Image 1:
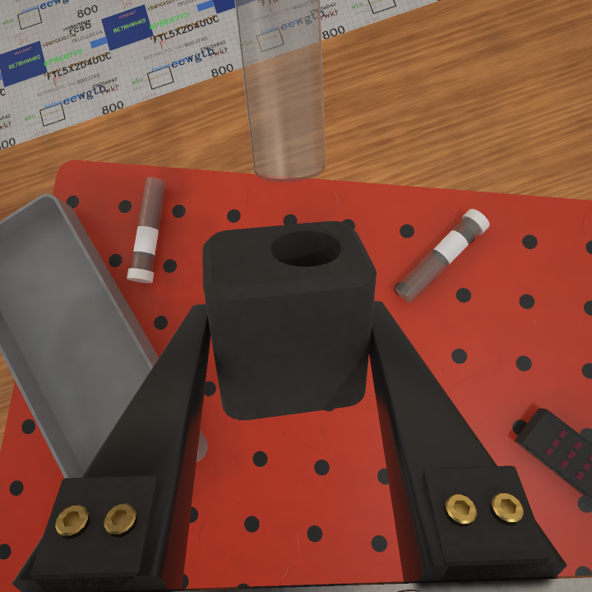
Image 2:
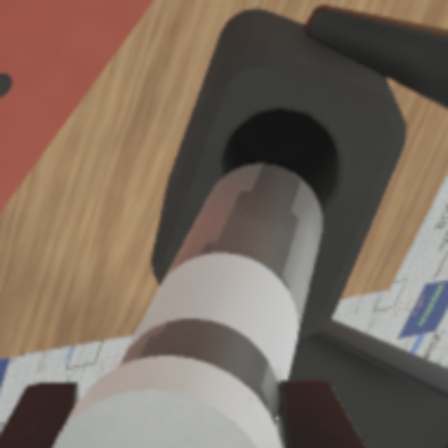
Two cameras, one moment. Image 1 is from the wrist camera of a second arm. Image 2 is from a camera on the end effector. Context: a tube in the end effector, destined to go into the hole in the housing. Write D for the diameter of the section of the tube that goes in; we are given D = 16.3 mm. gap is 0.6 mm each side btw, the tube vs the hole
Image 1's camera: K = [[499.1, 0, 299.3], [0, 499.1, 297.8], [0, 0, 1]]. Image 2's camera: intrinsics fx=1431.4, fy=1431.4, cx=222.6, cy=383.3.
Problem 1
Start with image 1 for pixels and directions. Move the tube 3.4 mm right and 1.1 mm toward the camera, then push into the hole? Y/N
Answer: No. Swing the tube's tail end 3° right and 6° toward the camera, pivoting on its tip. Then make that move, and slide it straight in.
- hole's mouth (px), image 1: (306, 245)
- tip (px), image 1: (290, 171)
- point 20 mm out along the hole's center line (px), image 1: (305, 168)
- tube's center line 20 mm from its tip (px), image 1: (283, 75)
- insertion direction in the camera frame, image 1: [0.01, 0.80, 0.60]
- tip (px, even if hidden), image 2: (263, 220)
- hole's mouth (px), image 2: (280, 168)
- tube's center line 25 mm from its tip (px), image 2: (241, 278)
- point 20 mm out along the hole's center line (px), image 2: (282, 205)
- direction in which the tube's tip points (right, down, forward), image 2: [0.13, -0.38, 0.91]
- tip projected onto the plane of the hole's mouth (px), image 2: (262, 184)
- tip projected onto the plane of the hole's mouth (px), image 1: (292, 243)
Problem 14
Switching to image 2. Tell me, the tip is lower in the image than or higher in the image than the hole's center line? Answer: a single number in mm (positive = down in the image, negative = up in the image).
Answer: 2.5
